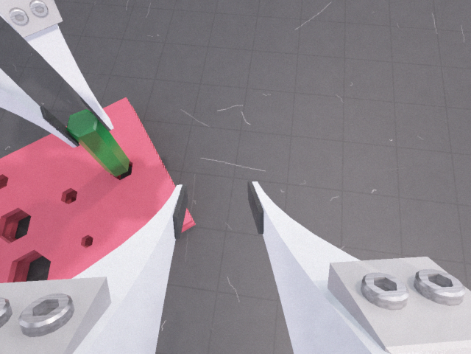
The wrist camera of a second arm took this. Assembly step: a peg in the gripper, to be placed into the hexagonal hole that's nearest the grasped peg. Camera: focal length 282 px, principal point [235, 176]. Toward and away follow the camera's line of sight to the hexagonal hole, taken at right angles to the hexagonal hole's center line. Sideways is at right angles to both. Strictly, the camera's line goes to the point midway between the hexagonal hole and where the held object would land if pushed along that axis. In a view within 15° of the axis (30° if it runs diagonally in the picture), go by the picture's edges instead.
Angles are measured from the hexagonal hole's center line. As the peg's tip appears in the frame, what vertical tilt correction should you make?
Tip tilted up
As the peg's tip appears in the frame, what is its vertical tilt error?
Tip tilted down
